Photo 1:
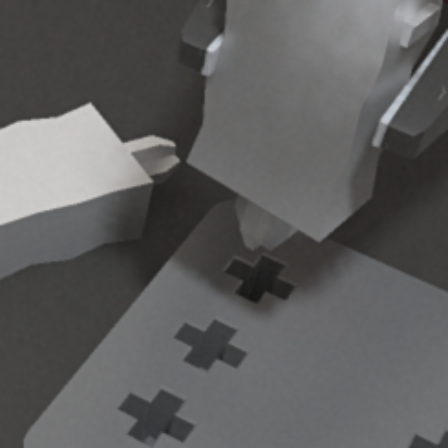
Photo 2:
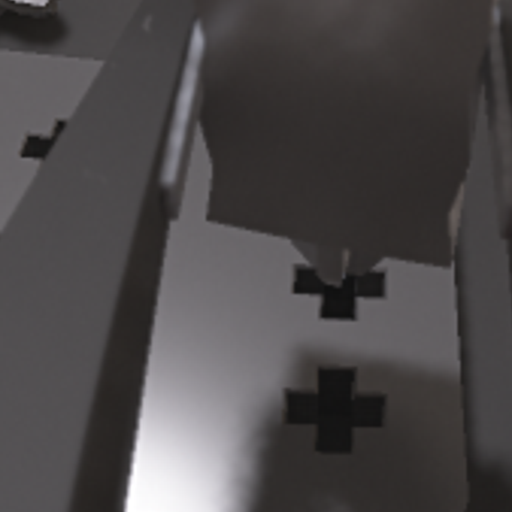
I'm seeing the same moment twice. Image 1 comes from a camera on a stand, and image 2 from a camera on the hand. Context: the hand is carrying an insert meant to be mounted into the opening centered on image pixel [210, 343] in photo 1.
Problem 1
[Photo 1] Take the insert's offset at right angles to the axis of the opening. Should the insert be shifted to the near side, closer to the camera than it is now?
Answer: Yes
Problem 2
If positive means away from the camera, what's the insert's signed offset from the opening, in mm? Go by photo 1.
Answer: +9.6 mm
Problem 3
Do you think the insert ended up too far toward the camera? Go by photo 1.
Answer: No
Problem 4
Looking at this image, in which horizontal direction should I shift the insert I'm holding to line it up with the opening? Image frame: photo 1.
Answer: To the left.
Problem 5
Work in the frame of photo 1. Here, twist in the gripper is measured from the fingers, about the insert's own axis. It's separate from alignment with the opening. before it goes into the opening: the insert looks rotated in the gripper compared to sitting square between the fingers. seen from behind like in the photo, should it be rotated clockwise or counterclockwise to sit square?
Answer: counterclockwise
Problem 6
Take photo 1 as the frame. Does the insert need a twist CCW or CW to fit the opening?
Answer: It needs a 10° twist CCW.
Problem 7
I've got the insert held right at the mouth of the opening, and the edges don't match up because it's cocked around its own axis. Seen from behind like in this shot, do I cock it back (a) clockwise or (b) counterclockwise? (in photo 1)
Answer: b
